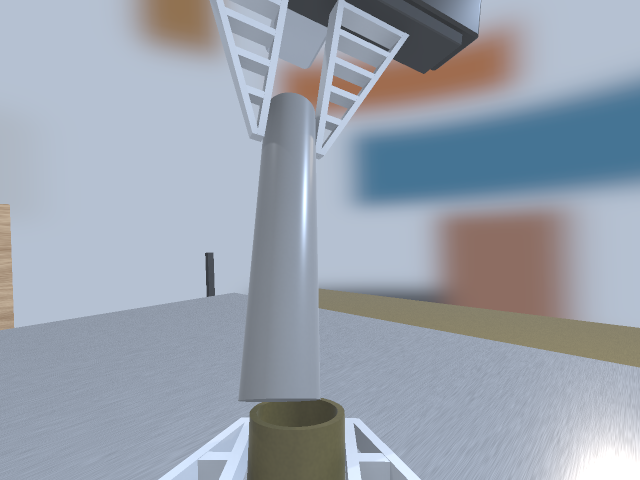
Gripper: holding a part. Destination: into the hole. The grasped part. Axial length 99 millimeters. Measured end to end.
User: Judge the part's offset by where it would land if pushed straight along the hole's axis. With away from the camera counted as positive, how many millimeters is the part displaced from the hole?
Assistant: -3 mm
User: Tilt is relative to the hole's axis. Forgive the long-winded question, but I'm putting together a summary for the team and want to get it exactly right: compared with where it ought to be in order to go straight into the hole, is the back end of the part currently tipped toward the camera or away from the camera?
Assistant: Away
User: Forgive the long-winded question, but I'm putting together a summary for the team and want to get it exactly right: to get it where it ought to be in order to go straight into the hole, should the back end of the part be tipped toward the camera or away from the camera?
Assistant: Toward
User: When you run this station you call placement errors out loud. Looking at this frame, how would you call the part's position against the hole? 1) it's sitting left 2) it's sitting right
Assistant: 1
